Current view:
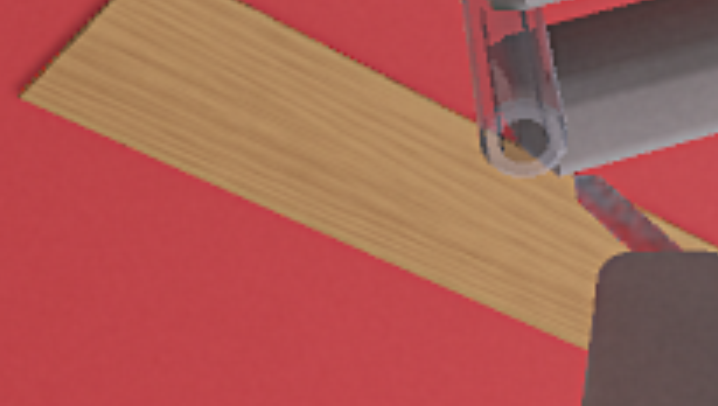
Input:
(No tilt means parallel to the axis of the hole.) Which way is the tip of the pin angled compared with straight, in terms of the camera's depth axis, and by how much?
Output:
Away from the camera, 8°
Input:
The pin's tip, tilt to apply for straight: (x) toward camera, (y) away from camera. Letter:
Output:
x
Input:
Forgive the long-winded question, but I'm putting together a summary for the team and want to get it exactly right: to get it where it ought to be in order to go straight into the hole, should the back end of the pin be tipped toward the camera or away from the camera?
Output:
Away
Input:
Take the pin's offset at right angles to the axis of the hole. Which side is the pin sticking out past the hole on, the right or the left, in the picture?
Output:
right
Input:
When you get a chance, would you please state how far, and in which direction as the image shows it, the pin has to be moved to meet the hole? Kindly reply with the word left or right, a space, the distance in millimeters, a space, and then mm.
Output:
left 2.9 mm
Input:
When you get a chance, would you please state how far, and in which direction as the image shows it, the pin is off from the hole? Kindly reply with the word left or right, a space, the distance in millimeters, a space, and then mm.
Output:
right 2.9 mm
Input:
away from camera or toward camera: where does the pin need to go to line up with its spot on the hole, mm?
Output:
toward camera, 2.0 mm
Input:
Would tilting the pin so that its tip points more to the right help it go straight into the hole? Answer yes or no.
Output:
yes
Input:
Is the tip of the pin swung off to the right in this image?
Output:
No.
